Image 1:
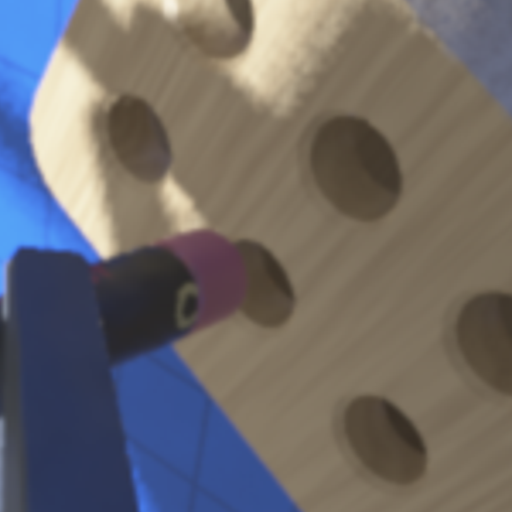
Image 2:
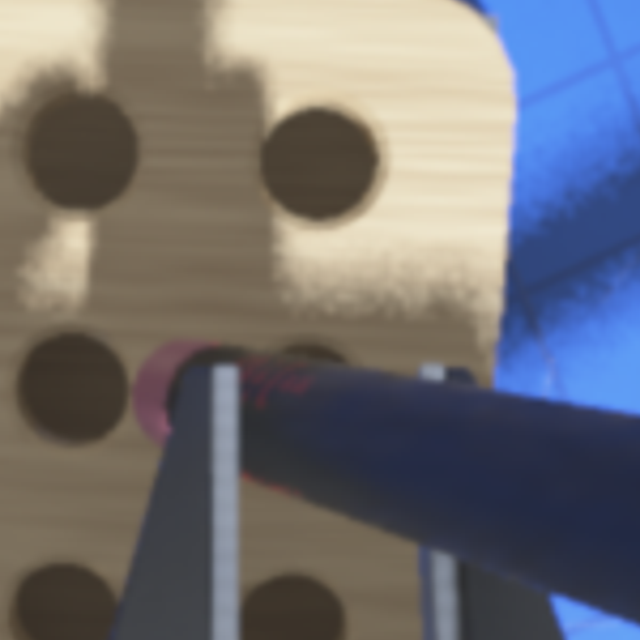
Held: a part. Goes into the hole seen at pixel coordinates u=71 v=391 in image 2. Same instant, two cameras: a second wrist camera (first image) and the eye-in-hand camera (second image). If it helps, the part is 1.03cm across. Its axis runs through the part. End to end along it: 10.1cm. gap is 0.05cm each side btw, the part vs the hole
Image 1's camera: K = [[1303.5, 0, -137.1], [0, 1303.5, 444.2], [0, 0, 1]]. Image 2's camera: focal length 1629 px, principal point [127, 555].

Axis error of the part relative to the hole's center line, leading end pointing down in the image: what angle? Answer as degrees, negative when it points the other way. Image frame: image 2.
-1
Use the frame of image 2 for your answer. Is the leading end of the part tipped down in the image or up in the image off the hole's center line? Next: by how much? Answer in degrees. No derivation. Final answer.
up, 1 deg
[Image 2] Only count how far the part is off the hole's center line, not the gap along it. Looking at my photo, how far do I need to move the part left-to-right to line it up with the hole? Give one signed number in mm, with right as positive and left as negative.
-11 mm
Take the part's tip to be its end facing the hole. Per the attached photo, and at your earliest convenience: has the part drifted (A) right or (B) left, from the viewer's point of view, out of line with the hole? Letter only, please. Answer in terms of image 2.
A
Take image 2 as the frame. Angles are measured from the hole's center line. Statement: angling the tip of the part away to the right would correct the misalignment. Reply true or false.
true
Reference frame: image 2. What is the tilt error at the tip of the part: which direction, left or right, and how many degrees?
Left, 21°
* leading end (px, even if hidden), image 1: [208, 274]
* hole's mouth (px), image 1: [251, 287]
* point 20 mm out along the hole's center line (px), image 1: [120, 363]
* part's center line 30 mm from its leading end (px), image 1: [28, 344]
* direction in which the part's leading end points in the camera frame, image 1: [0.71, -0.29, 0.64]
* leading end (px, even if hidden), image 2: [183, 395]
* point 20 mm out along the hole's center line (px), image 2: [49, 407]
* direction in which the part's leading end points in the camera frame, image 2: [-0.30, -0.18, 0.94]
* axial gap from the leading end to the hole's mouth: 12 mm
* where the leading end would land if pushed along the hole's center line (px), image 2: [186, 386]
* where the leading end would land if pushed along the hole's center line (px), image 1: [289, 229]
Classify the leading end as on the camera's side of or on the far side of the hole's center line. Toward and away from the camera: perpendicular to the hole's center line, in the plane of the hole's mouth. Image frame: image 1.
camera's side
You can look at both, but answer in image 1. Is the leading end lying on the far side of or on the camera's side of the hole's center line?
camera's side
